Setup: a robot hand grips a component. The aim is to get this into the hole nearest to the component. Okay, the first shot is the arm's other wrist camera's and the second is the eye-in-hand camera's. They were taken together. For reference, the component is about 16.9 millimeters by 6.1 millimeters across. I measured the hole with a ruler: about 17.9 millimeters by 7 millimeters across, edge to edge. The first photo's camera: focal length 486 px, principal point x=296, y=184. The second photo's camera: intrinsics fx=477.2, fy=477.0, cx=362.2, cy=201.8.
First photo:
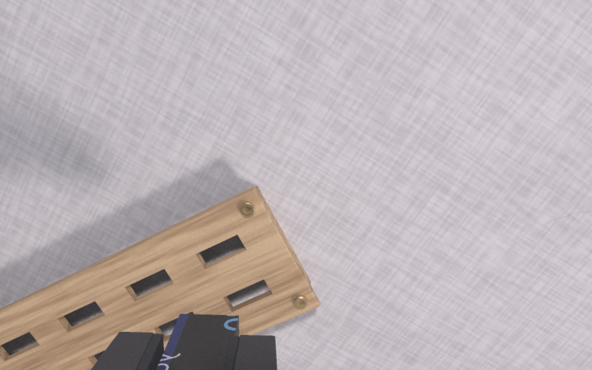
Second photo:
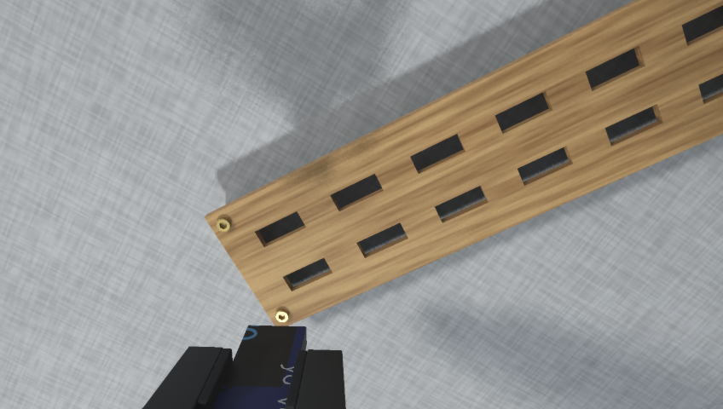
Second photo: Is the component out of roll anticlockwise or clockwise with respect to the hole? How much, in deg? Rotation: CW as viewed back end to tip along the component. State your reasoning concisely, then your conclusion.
Across its tip, its midline runs from x=249, y=333 to x=306, y=335
Matched to the hole, that would run from x=253, y=345 to x=303, y=323
So it's rolled about 28° clockwise
Final answer: 28° clockwise
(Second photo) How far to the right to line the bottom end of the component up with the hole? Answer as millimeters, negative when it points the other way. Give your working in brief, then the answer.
Tip at x=277, y=334, hole at x=307, y=274
Gap along the axis ≈ 41.7 mm
Pushed straight in, it lands at x=298, y=270
Its miss has a component of 10.3 px to the left
Scale that way ≈ 2.66 px/mm
Offset = 10.3 / 2.66 = 3.9 mm
Final answer: 3.9
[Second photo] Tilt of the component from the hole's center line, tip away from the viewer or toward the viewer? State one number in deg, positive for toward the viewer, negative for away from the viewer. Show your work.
Tip at x=277, y=334
20 mm back along its center line: x=263, y=380
If it were straight, that would be at x=263, y=380
The difference has a component of 0.0 px away from the viewer
At about 3.23 px/mm, that's 0.0 / 3.23 = 0.0 mm
Its back end leans asin(0.0 / 20) = 0° that way
Final answer: 0
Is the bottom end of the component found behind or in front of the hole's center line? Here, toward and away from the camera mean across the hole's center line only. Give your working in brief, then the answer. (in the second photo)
The second photo: tip at x=277, y=334, hole at x=307, y=274
The first photo: tip at x=209, y=323, hole at x=220, y=252
Let g be the gap along the axis, d the offset away from the second photo's camera, and s the offset to the right in the second photo
s ≈ -3.9 mm
In the second photo it looks 18.8 mm out along the axis: 0.47 g + 0.88 d + 0.02 s = 18.8
In the first photo it looks 20.2 mm out along the axis: 0.47 g - 0.88 d + 0.06 s = 20.2
Solving: g = 41.8 mm, d = -0.9 mm
Final answer: in front
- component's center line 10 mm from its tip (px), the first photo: x=203, y=345
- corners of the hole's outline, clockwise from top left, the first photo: x=195, y=254, x=237, y=234, x=246, y=250, x=204, y=269
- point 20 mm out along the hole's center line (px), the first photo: x=211, y=279
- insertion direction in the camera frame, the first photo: [0.02, -0.32, 0.95]
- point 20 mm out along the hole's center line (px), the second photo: x=300, y=302
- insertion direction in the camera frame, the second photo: [0.02, -0.32, 0.95]
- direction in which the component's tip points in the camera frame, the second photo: [0.02, -0.32, 0.95]
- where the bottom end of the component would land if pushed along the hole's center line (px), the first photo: x=230, y=257
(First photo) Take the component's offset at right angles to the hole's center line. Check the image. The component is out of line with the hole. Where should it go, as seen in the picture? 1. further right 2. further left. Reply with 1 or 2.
2
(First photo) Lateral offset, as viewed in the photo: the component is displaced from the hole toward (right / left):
Right
